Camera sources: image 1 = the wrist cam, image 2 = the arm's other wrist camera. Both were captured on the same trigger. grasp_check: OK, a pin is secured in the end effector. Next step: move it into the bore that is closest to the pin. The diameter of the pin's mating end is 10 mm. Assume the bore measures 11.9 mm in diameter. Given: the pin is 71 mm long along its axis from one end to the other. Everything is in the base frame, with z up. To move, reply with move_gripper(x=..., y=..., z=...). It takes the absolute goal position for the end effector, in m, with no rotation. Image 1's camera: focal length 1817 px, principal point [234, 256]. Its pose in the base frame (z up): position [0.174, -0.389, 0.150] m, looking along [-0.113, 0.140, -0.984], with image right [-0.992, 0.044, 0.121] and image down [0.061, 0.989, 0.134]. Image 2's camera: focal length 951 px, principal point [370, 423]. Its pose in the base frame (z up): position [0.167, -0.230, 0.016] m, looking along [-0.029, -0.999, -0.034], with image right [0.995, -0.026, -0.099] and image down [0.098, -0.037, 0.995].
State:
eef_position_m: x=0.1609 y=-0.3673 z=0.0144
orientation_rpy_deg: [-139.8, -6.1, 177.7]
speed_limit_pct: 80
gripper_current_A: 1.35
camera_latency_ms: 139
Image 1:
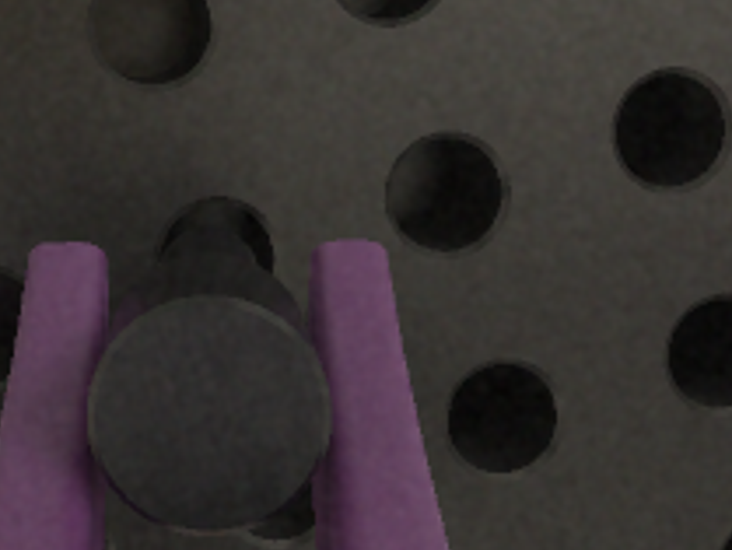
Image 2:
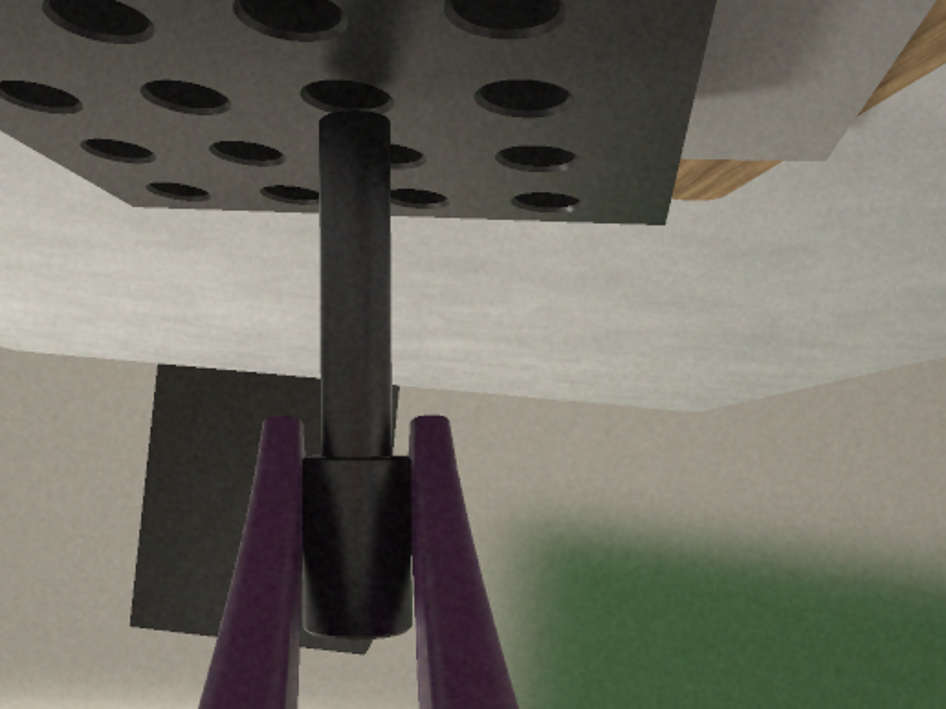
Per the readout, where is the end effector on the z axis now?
0.0144

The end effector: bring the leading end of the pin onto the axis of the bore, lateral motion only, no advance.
move_gripper(x=0.1595, y=-0.3682, z=0.0144)

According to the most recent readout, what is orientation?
[-139.8, -6.1, 177.7]

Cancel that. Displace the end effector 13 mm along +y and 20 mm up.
move_gripper(x=0.1609, y=-0.3543, z=0.0344)
